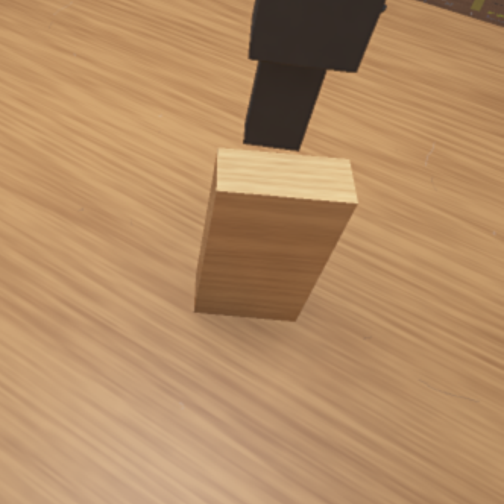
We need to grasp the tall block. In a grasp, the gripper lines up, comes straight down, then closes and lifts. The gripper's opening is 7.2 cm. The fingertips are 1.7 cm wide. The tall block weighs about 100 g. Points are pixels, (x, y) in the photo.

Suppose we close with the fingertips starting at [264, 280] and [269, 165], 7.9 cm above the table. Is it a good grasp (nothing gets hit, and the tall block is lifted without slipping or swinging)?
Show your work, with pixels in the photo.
Way in: clear.
The fingers overlap it by 2.8 cm from their tips.
Width at the pads: 2.7 cm
Once gripped, the pads press on it head-on.
Weight: about 100 g
Center of mass: [261, 245], 0.2 cm horizontally from the middle of where it's gripped
The pads can hold that.
Answer: Yes.
